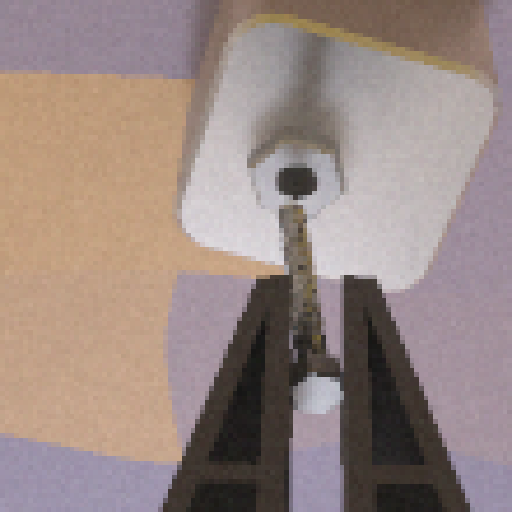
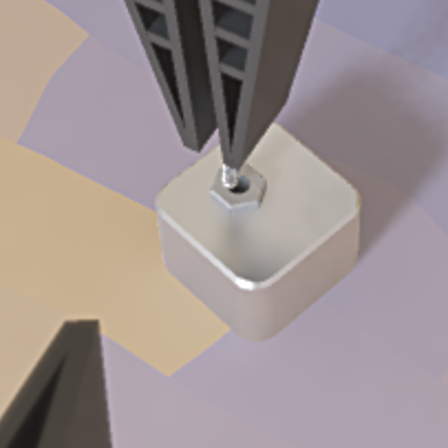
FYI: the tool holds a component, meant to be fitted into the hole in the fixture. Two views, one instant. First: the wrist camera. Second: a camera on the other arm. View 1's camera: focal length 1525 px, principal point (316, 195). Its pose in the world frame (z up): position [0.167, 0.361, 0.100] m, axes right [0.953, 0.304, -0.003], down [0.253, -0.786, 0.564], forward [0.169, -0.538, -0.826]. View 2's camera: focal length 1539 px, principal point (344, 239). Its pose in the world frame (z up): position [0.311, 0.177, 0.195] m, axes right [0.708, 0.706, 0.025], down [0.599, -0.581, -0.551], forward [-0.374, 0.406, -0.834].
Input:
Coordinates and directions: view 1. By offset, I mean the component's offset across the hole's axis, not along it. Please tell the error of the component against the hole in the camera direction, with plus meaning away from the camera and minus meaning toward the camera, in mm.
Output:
+2 mm
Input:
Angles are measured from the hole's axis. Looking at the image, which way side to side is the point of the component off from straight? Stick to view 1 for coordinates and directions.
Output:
Left
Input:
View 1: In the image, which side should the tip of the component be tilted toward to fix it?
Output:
Right
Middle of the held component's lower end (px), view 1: (291, 213)
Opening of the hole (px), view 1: (296, 181)
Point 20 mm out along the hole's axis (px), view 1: (293, 306)
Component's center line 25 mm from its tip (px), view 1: (315, 381)
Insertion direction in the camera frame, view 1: [0.00, -0.56, 0.83]
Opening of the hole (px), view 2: (238, 184)
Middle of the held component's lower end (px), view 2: (230, 180)
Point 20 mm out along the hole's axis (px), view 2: (234, 113)
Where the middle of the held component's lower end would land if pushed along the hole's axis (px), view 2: (230, 190)
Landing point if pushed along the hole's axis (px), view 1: (291, 196)
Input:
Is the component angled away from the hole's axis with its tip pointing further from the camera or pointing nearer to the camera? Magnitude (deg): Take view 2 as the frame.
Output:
Can't tell exactly from this view: probably between 3° nearer and 31° further. A closer look or another angle would help.
